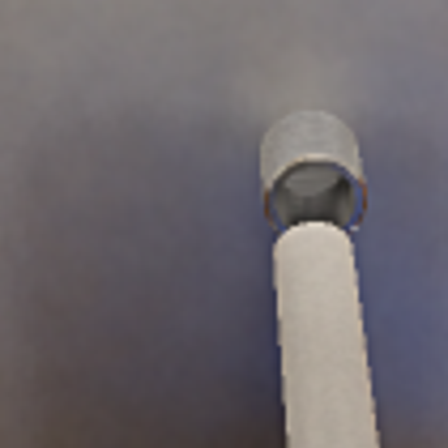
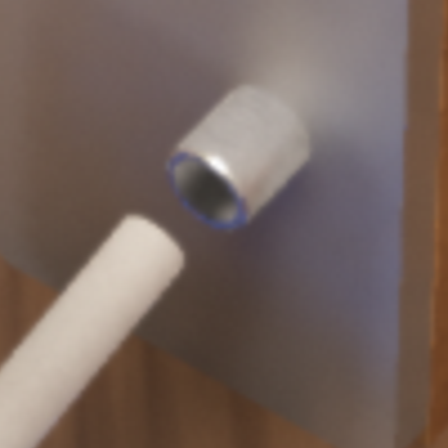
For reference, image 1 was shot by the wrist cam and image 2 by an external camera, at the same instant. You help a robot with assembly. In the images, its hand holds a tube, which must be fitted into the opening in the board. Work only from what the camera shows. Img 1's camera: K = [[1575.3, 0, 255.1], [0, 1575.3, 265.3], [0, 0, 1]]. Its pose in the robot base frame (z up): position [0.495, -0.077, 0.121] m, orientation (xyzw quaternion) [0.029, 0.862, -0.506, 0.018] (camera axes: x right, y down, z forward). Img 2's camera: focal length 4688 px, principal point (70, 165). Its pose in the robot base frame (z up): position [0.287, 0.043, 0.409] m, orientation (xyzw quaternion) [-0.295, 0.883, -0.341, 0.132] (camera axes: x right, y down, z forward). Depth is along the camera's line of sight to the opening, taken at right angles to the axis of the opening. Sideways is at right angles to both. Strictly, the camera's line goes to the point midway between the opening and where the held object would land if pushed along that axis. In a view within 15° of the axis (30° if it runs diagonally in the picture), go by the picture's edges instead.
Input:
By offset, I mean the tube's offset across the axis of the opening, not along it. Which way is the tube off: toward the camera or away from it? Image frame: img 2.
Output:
Away from the camera, 1.8 mm.
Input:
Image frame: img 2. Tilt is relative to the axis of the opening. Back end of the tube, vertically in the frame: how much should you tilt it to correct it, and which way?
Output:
5°, up
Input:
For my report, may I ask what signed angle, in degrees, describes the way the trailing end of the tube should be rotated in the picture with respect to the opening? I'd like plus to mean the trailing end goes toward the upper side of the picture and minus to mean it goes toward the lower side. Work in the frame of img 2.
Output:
+5°
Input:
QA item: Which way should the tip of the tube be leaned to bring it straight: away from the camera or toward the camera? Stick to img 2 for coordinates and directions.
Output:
The tip should be leaned 10° away from the camera.
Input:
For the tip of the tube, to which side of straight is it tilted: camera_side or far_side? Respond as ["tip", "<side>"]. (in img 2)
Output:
["tip", "camera_side"]
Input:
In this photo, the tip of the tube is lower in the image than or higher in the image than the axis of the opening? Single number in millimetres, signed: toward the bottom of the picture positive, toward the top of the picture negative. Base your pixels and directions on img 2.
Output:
0.0
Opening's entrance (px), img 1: (315, 202)
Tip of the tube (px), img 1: (313, 252)
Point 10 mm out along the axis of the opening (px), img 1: (322, 249)
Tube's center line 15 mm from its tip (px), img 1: (323, 357)
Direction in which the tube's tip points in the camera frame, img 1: [-0.04, -0.65, 0.76]
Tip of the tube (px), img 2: (154, 242)
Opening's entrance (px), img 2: (205, 191)
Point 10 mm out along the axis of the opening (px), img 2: (147, 248)
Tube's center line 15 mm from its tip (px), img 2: (68, 346)
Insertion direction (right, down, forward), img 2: [0.61, -0.59, 0.52]
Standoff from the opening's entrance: 7.7 mm
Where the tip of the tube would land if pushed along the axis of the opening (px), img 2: (198, 198)
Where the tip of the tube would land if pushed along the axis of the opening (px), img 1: (308, 217)
